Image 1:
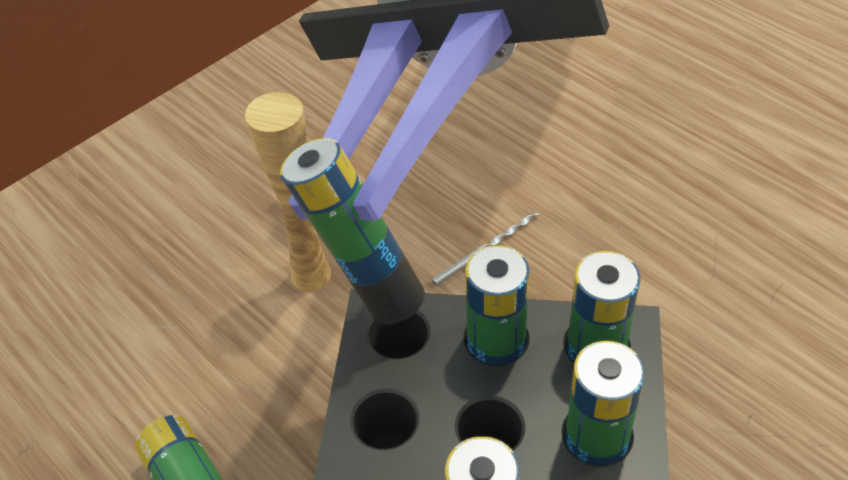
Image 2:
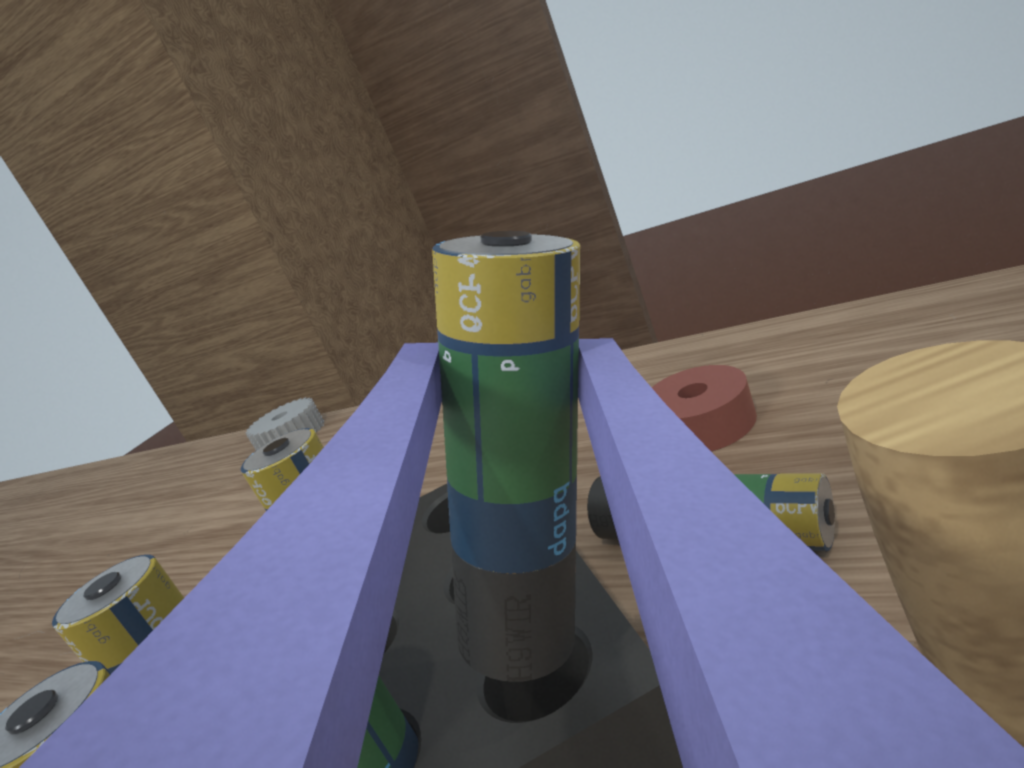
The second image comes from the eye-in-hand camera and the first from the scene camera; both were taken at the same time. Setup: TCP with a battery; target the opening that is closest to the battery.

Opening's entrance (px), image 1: (397, 331)
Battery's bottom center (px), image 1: (398, 302)
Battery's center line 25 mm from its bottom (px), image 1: (369, 255)
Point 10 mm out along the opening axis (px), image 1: (395, 315)
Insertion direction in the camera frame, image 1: [0.05, 0.64, 0.77]
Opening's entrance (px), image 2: (533, 667)
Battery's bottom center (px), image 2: (516, 638)
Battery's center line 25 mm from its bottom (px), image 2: (513, 517)
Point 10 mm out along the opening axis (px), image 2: (514, 629)
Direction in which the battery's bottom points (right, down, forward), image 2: [0.02, 0.94, 0.35]
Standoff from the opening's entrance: 1.20 cm
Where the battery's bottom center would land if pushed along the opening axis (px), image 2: (539, 684)
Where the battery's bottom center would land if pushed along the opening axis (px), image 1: (400, 321)

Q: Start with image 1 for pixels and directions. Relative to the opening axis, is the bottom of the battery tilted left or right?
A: Right

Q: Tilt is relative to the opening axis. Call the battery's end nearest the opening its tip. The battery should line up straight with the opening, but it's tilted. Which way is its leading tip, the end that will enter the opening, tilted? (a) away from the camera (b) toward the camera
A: b

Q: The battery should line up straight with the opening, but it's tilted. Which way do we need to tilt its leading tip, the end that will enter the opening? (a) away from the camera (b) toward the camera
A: a

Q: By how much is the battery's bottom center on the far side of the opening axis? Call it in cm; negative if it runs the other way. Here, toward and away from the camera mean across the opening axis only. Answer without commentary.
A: +0.45

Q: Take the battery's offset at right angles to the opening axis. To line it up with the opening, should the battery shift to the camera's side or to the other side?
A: the camera's side

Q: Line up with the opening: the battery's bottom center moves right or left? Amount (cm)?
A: 0.13 cm left

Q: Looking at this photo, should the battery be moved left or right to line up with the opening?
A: It should be moved left.
